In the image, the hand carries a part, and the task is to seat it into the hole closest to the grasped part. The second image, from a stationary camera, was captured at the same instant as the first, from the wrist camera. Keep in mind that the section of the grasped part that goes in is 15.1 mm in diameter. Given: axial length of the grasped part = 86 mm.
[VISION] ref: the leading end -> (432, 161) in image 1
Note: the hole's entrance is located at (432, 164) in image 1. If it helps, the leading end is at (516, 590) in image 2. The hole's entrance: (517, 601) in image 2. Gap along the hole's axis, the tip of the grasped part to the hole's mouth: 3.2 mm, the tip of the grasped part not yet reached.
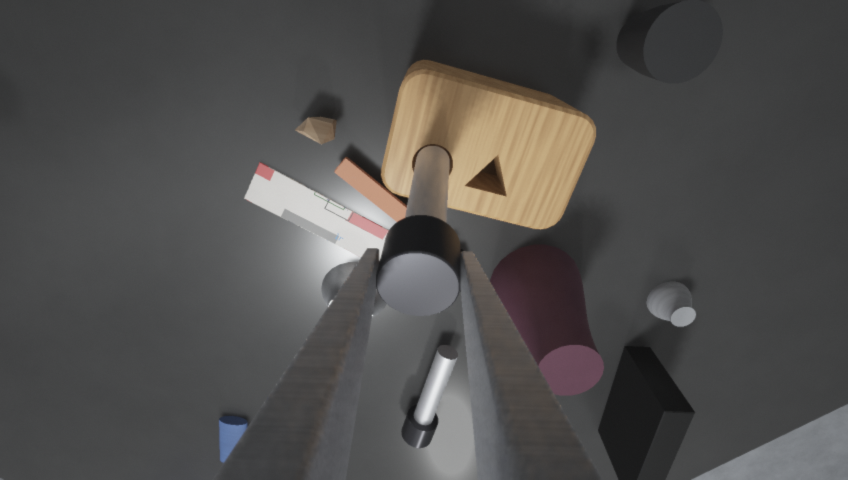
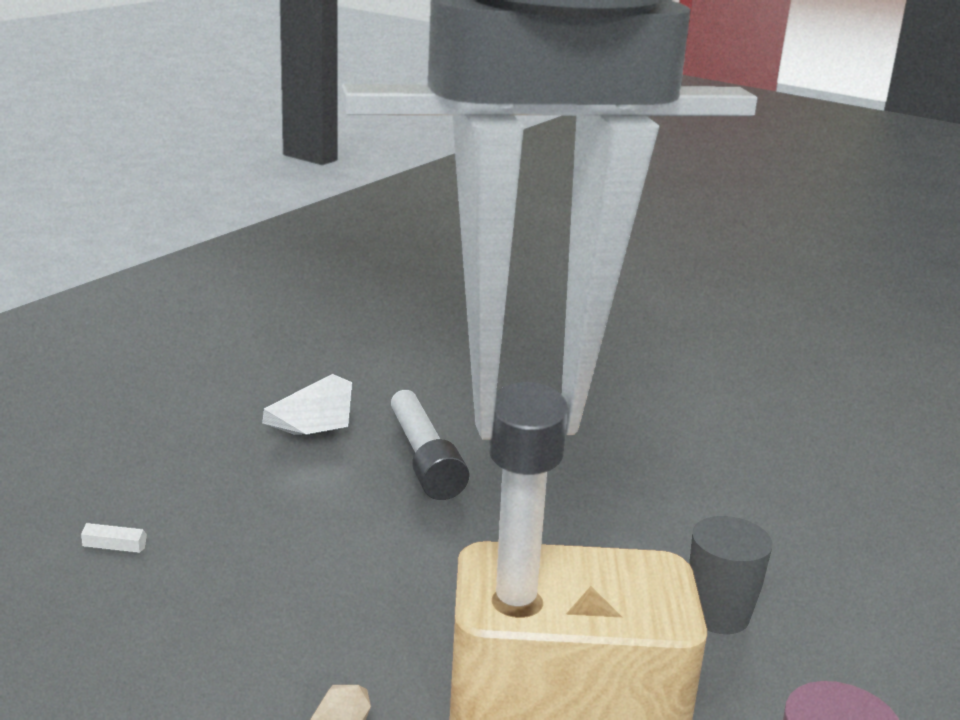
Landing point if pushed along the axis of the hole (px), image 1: (432, 159)
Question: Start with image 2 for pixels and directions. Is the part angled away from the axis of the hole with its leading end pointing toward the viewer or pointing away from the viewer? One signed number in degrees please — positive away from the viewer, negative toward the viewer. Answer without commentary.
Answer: 10
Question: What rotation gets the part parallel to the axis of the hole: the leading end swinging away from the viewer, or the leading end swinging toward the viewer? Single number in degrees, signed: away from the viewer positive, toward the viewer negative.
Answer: -10
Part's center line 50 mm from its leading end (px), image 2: (523, 487)
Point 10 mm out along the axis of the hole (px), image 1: (432, 171)
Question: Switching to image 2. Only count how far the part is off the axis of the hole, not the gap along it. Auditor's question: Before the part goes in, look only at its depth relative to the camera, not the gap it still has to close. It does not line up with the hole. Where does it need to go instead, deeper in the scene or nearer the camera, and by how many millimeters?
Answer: Nearer the camera, 2 mm
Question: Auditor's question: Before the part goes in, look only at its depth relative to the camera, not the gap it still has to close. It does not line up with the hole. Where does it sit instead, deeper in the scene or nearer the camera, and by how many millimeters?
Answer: Deeper in the scene, 2 mm
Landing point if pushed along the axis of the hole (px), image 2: (516, 597)
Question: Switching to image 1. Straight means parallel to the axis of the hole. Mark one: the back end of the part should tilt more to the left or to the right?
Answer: right
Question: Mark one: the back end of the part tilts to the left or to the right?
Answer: left
